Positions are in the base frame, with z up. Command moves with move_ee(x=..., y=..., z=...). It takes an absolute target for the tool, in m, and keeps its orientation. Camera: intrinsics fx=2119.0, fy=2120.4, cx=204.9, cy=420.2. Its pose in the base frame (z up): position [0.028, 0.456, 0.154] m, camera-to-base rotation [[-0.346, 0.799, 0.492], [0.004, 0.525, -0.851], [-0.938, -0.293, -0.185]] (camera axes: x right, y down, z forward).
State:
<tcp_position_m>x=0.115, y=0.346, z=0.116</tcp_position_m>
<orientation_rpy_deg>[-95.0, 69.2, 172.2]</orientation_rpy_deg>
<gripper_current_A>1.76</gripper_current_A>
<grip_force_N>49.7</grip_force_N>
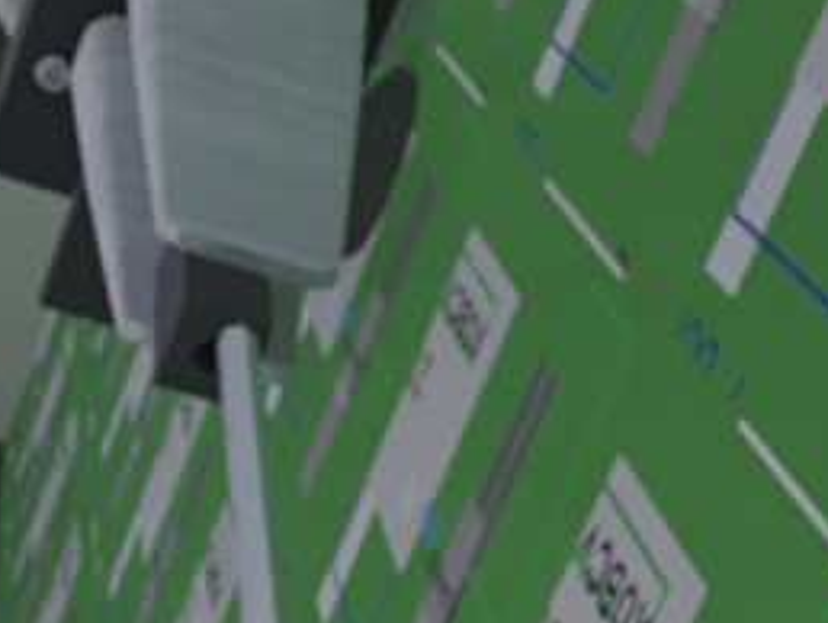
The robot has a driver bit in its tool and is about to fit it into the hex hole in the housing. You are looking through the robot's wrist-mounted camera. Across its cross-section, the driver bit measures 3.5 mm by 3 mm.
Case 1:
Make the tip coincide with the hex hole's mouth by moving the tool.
move_ee(x=0.120, y=0.341, z=0.117)
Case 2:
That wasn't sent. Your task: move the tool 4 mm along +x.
move_ee(x=0.119, y=0.346, z=0.116)
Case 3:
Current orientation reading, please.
[-95.0, 69.2, 172.2]
